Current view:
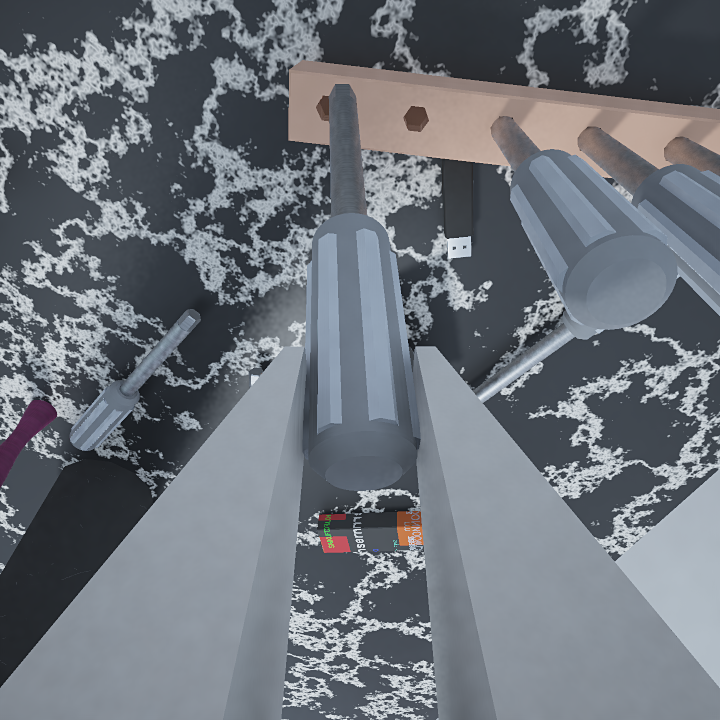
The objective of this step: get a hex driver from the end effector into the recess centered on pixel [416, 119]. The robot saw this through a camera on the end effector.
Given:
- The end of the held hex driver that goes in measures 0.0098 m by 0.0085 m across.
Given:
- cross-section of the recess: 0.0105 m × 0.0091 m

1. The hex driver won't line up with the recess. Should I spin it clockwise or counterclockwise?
Spin it 5° clockwise.

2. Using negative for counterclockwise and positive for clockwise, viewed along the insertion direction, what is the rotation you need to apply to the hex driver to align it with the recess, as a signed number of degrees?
+5°

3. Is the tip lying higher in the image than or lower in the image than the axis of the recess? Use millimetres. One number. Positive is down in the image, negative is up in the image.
-11

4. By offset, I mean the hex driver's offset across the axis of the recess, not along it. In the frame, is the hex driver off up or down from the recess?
up

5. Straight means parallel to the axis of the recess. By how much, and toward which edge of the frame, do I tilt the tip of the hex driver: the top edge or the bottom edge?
15° toward the bottom edge

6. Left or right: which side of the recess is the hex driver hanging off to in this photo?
left

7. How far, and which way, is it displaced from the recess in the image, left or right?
28 mm left

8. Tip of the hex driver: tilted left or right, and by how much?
Left by 6°
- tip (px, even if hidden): [342, 95]
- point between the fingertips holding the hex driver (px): [359, 371]
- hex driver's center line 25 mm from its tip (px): [344, 130]
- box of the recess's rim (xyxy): [403, 106, 428, 131]
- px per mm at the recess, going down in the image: 2.7
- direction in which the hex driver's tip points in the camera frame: [-0.05, -0.78, 0.62]
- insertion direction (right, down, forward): [0.06, -0.59, 0.81]
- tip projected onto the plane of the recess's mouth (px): [346, 87]
